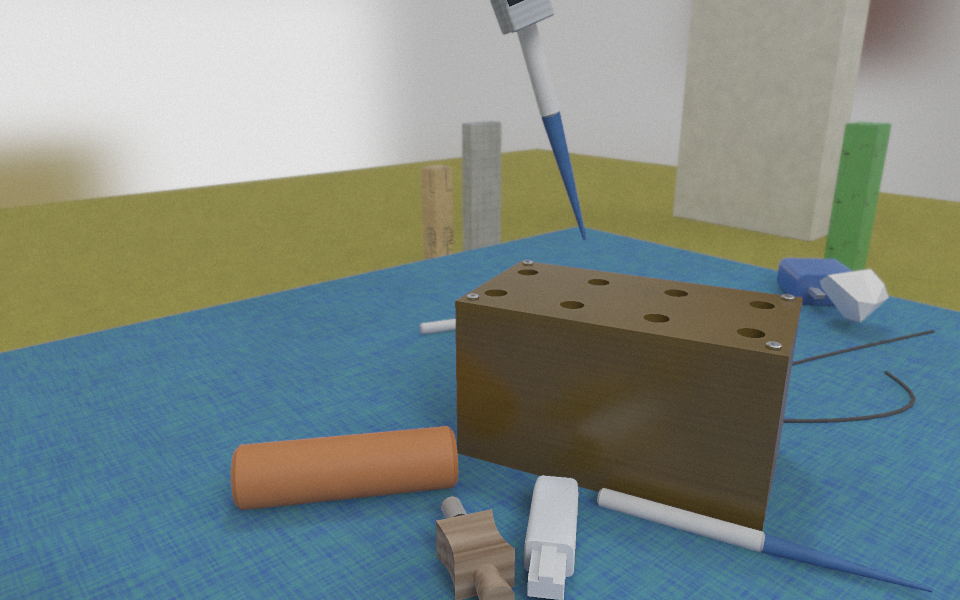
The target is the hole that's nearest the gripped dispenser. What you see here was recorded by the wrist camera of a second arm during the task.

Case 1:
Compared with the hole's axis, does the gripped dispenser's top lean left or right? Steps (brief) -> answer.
Leading end at (584, 239)
50 mm back along its center line: (551, 118)
If it were straight, that would be at (591, 108)
The difference has a component of 38.7 px left
At about 2.73 px/mm, that's 38.7 / 2.73 = 14.2 mm
Its top leans asin(14.2 / 50) = 16° that way, so its leading end points right
So: Left
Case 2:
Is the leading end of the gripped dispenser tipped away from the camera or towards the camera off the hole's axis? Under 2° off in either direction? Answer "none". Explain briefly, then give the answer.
If it were straight, the gripped dispenser would be seen about 76° from end-on
It's seen about 66° from end-on
Its top leans 76 - 66 = 10° towards the camera, so its leading end points away from the camera
So: Away
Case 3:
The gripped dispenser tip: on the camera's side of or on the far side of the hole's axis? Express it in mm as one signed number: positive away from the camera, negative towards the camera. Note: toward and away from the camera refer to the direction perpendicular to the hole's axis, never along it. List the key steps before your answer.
Leading end at (584, 239), hole at (572, 304)
Gap along the axis ≈ 27.3 mm
Pushed straight in, it lands at (581, 304)
Its miss has a component of 1.0 px away from the camera
Scale that way ≈ 0.8 px/mm
Offset = 1.0 / 0.8 = 1.2 mm
So: 1.2
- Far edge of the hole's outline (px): (572, 300)
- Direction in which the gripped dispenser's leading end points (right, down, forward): [0.31, 0.84, 0.44]
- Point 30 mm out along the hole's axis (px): (575, 233)
